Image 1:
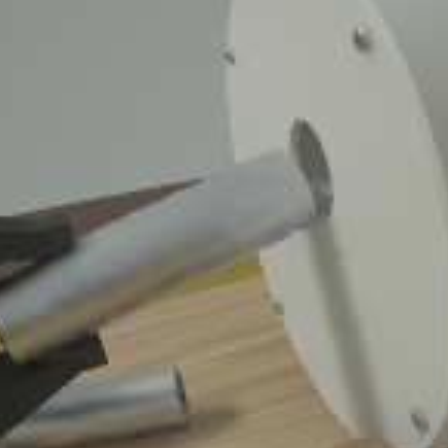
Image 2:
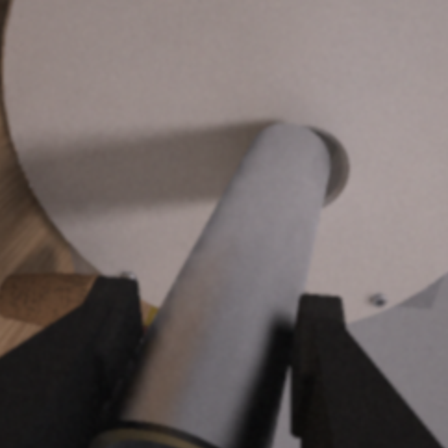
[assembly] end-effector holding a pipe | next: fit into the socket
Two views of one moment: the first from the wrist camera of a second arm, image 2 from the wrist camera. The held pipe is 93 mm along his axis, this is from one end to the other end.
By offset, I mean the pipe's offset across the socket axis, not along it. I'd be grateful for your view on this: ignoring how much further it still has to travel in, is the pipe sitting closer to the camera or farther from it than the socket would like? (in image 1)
farther

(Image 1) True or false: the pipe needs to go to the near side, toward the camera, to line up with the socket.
True

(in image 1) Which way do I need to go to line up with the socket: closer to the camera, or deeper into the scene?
Closer to the camera.

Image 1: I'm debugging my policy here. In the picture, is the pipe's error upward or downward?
Downward

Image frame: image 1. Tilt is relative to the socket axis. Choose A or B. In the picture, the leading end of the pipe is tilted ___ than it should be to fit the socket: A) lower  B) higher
B

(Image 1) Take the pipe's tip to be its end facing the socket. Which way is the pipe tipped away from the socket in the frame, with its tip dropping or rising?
rising

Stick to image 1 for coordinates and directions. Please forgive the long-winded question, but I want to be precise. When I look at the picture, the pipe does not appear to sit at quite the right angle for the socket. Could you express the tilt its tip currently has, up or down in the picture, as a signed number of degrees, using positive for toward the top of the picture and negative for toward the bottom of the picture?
+10°
